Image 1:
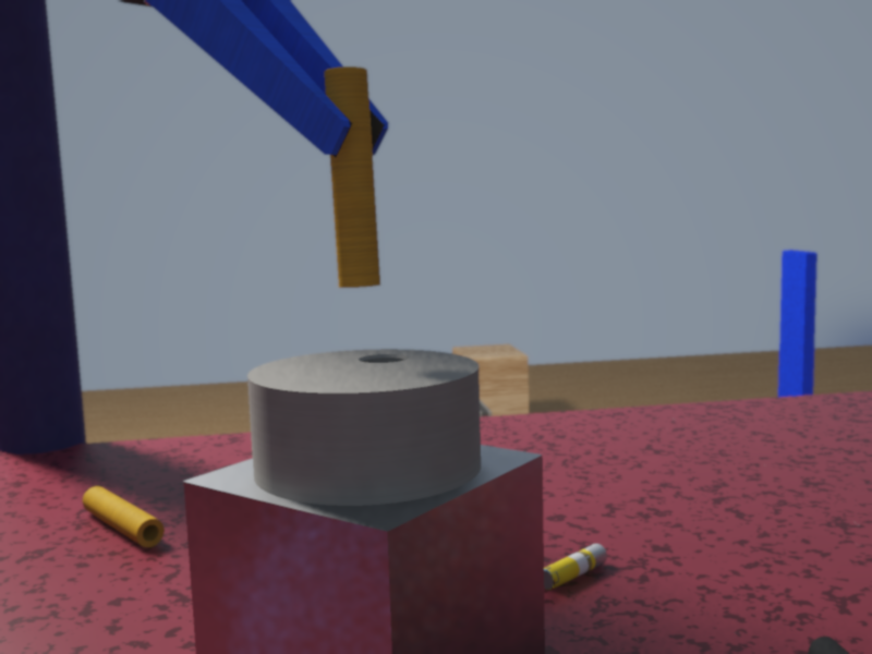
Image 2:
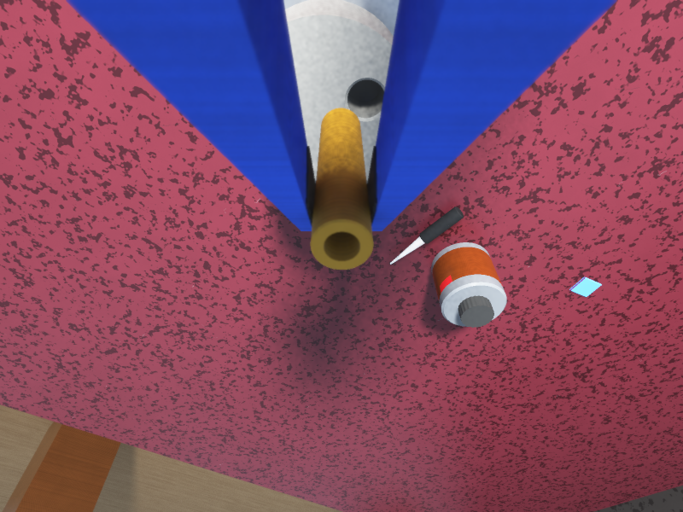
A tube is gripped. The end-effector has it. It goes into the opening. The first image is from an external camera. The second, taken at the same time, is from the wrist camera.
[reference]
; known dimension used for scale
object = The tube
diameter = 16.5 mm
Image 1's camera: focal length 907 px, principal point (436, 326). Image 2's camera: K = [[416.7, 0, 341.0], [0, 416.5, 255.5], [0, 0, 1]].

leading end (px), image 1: (359, 286)
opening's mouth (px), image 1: (383, 358)
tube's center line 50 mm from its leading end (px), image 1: (351, 157)
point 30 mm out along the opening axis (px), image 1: (380, 285)
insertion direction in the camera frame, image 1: [0.03, 0.99, 0.14]
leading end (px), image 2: (340, 127)
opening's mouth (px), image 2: (366, 100)
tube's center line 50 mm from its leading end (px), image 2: (341, 185)
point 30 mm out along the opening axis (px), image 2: (369, 126)
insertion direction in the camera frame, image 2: [0.00, -0.65, 0.76]
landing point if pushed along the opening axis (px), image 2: (340, 101)
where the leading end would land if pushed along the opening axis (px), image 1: (362, 363)
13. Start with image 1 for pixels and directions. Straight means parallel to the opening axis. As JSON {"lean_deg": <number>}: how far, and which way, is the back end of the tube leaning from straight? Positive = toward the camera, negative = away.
{"lean_deg": -2}
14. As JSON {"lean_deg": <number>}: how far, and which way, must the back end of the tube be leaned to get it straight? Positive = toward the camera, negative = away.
{"lean_deg": 2}
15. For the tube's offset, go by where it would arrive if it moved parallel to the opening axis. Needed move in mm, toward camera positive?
-8.8 mm
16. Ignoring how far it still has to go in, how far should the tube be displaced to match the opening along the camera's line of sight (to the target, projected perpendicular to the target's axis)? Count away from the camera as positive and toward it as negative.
+8.8 mm
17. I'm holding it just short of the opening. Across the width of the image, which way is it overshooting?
To the left.
